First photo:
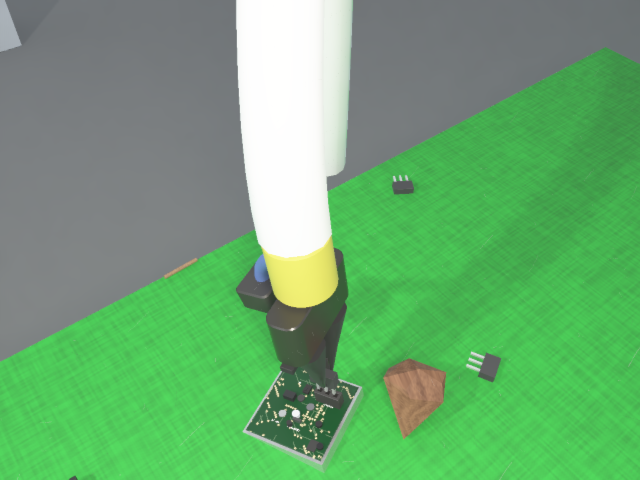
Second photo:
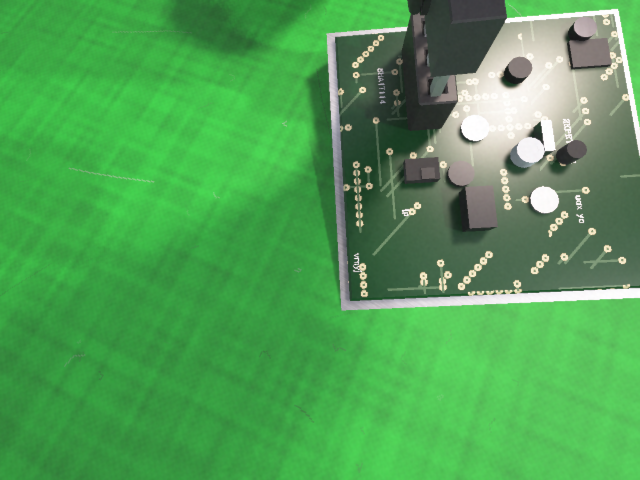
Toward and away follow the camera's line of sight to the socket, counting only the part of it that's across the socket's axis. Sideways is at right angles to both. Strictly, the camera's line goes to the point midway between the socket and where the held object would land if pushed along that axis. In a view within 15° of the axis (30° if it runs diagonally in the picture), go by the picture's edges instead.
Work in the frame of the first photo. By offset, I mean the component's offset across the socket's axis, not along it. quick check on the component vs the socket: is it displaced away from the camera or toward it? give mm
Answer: away from the camera, 1.7 mm
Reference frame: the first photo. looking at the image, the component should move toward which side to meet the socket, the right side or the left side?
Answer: the right side
